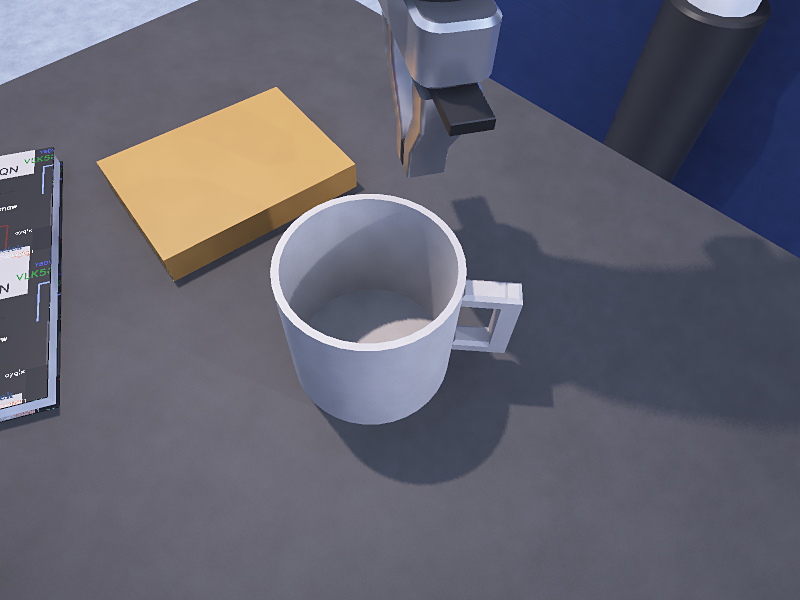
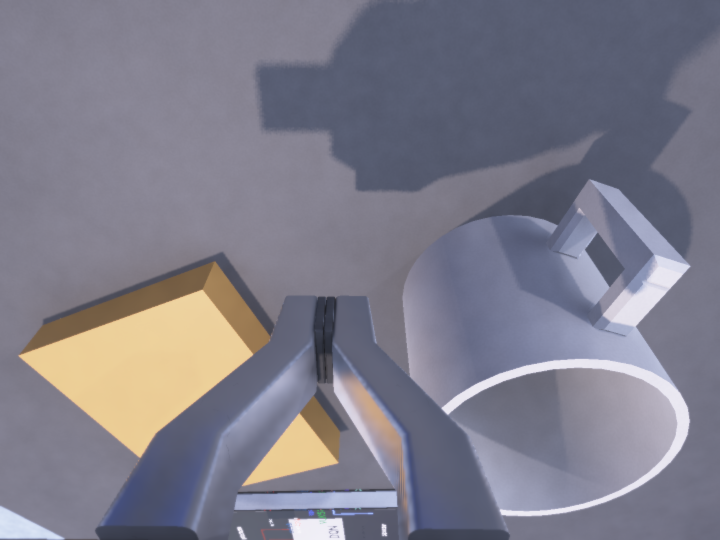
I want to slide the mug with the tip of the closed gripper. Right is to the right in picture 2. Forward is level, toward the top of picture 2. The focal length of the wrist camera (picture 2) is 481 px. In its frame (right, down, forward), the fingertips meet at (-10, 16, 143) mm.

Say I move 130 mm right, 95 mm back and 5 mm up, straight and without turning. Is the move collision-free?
No.
